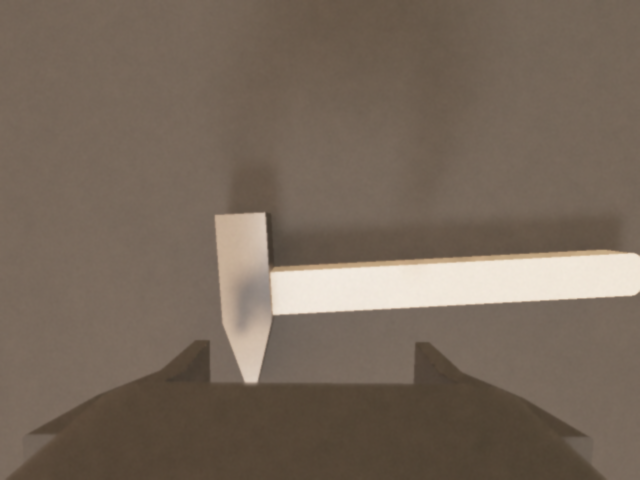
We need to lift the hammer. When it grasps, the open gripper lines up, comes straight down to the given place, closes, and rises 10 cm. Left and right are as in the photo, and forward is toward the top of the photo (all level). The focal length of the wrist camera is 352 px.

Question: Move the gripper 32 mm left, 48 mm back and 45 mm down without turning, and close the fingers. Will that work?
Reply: No.

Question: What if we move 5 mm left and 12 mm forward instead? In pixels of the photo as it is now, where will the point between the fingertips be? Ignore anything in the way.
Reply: (298, 338)

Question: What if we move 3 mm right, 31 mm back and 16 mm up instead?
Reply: (322, 479)

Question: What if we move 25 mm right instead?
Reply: (380, 368)
